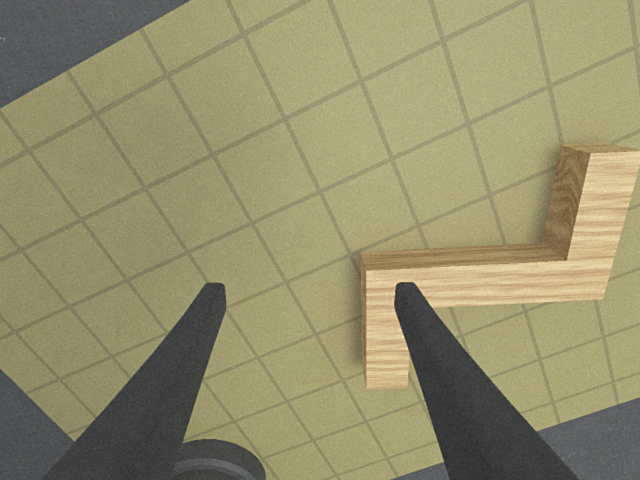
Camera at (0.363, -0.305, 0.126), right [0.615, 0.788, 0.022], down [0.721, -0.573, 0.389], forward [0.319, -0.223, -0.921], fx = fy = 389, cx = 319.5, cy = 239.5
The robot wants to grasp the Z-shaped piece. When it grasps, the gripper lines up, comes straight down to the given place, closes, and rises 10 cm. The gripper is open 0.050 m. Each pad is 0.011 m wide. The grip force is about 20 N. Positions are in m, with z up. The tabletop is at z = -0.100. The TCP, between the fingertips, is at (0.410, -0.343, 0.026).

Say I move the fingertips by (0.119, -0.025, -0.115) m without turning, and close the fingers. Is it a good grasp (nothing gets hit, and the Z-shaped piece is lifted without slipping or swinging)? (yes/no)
yes

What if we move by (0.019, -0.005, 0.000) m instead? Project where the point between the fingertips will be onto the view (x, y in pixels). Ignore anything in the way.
(334, 344)

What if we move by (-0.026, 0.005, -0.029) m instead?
(275, 191)

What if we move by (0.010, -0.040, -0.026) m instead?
(245, 333)

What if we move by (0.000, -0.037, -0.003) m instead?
(220, 353)
